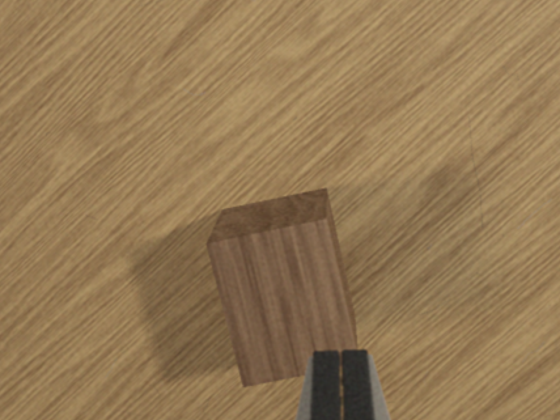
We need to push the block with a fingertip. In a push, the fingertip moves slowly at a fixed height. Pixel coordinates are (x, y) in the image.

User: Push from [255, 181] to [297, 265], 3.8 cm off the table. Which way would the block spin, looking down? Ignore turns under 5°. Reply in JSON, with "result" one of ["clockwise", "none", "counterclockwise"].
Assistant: {"result": "clockwise"}

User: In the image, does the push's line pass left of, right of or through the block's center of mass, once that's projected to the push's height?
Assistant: Right of it
